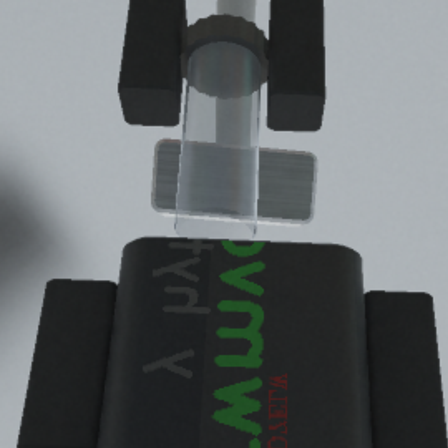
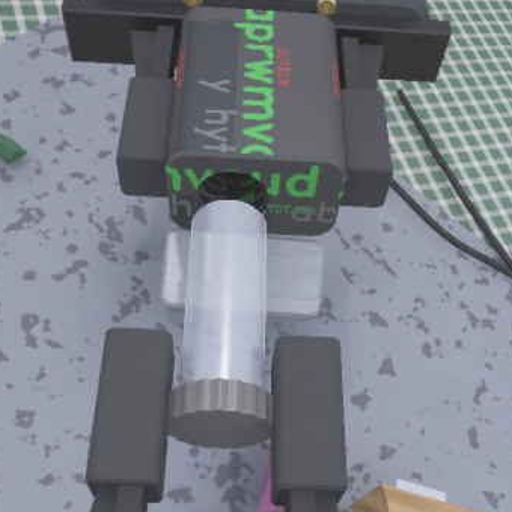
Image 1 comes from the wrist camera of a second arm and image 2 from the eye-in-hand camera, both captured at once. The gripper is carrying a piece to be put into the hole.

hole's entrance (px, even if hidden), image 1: (212, 275)
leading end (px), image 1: (215, 234)
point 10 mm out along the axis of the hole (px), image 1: (215, 225)
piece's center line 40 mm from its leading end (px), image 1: (224, 66)
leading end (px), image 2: (229, 222)
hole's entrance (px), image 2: (232, 198)
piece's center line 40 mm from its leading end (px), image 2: (221, 404)
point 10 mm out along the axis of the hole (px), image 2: (230, 233)
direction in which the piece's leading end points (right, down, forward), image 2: [0.01, -0.88, 0.47]
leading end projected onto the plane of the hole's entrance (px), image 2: (231, 178)
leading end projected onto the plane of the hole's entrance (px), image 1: (211, 292)

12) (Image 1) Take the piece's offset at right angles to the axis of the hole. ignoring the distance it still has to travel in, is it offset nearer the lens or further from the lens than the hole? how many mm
further from the lens, 6 mm

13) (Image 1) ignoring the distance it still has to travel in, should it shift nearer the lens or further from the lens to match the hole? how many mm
nearer the lens, 6 mm

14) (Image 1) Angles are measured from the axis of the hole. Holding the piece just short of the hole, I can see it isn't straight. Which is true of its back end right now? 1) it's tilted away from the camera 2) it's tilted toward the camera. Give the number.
2

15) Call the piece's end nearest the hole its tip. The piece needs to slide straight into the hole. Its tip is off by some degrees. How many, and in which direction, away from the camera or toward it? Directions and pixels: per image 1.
3 degrees, away from the camera.

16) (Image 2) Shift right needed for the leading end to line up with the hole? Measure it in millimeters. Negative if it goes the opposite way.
0
